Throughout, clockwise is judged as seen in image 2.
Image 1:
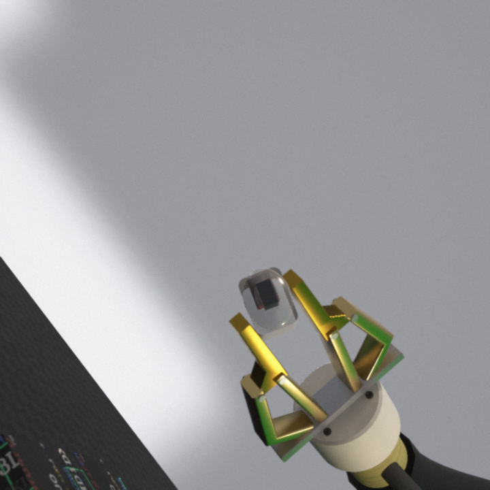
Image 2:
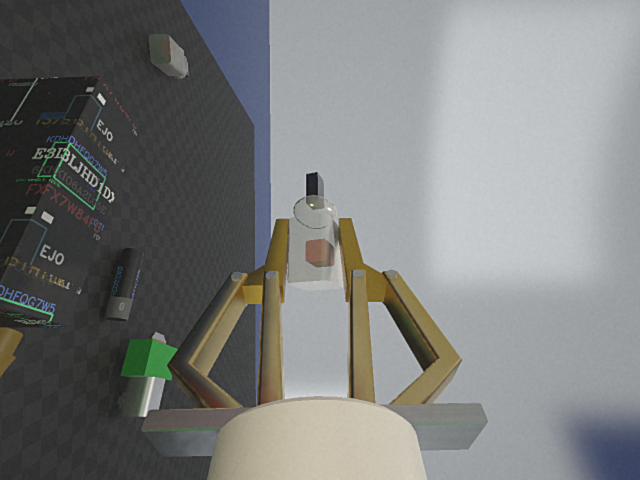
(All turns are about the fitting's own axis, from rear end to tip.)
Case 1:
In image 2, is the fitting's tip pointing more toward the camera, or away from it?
away
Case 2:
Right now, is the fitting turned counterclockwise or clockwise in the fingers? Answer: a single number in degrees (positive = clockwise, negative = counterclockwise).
-18.9
